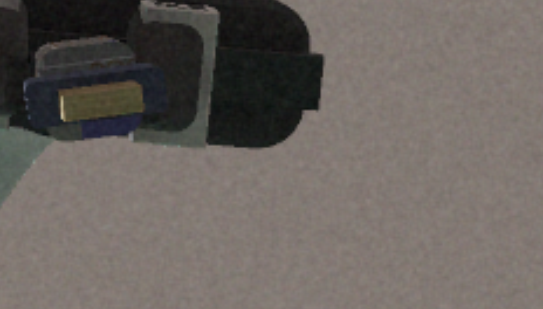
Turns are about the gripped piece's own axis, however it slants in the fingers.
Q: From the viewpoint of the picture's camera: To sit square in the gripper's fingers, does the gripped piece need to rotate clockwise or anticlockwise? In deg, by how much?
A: clockwise, 12.6 degrees
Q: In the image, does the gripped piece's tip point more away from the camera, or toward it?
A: toward
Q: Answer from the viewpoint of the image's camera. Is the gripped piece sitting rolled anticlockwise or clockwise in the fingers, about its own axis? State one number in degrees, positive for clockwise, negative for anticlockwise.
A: -12.6
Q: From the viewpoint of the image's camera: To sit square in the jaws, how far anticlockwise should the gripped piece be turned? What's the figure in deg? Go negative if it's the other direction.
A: -12.6
